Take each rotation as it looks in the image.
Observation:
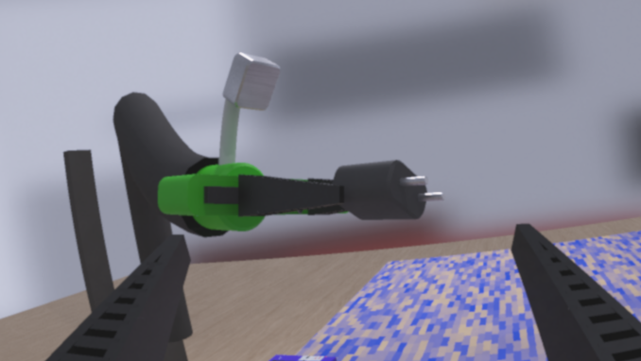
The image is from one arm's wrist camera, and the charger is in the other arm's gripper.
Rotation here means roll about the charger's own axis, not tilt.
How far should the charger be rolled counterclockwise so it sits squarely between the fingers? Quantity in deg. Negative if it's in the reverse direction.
25.0

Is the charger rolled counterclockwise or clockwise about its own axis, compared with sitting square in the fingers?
clockwise
